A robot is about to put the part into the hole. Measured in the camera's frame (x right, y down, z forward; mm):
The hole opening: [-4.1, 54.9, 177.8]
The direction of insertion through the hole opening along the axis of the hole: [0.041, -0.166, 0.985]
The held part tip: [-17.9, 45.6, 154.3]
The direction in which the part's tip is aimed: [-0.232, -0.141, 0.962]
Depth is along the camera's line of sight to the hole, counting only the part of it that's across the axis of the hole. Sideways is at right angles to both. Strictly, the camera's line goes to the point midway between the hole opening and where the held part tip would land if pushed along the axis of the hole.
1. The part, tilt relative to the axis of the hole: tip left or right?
Left
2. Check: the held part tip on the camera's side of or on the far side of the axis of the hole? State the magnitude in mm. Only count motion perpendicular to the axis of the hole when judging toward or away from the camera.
Camera's side, 9.9 mm
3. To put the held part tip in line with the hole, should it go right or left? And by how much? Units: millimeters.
Right, 15.5 mm
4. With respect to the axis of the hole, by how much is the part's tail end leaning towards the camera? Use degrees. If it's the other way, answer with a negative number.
5
